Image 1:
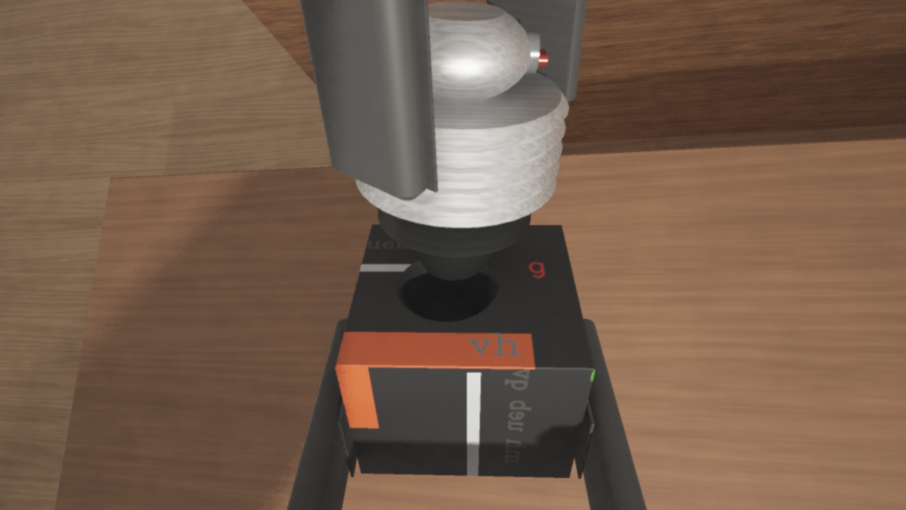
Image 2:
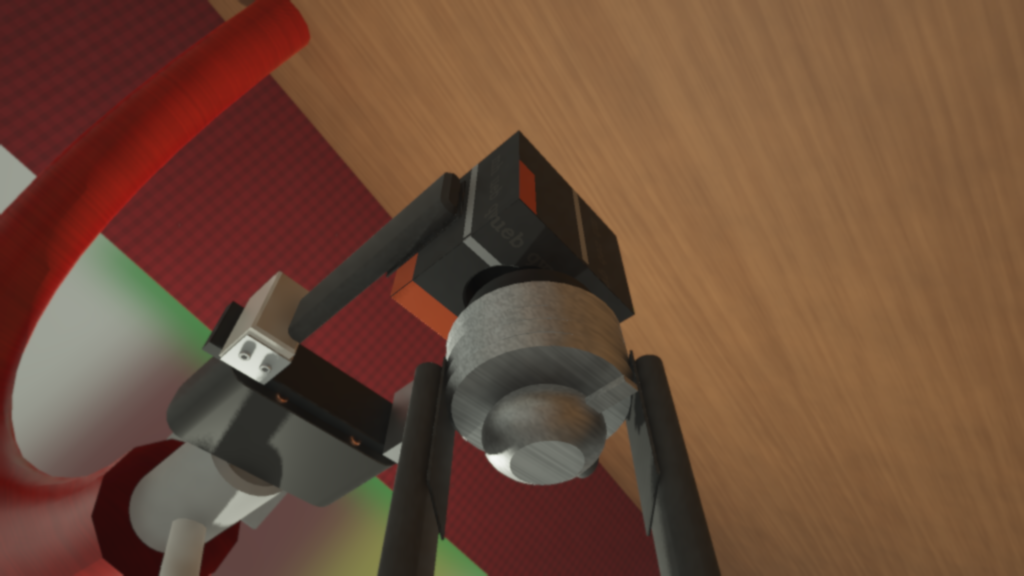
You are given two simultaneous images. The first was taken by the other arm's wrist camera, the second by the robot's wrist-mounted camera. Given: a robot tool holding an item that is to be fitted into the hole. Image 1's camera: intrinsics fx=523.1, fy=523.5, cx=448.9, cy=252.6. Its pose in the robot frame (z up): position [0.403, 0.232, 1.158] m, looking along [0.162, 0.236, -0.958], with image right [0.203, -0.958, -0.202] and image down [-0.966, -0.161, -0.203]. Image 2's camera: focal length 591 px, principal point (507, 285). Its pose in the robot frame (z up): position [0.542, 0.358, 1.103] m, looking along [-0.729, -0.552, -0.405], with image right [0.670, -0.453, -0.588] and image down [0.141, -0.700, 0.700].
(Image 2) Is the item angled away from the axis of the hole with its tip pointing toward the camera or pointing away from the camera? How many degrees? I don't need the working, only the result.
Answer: 1° toward
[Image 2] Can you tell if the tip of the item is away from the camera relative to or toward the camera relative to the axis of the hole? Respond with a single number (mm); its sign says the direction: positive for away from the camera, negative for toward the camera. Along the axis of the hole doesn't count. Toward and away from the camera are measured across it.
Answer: -5
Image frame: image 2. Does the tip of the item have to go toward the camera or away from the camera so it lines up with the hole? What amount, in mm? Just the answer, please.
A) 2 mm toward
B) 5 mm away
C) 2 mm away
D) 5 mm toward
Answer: B
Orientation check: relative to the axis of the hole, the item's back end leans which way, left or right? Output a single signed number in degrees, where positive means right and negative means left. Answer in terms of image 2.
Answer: 3
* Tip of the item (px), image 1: (452, 261)
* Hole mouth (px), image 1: (447, 285)
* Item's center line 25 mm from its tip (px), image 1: (455, 172)
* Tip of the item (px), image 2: (528, 286)
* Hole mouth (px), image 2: (504, 298)
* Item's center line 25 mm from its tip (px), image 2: (534, 349)
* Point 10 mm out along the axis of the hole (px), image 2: (503, 321)
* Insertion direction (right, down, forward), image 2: [0.01, -0.62, 0.78]
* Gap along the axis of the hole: 1 mm
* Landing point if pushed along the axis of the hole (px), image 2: (528, 285)
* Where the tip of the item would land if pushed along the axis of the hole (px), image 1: (452, 262)
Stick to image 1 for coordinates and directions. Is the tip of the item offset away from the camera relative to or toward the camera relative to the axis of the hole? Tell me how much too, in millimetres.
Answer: 8 mm away
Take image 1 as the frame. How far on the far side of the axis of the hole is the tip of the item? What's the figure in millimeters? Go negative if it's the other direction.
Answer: 8
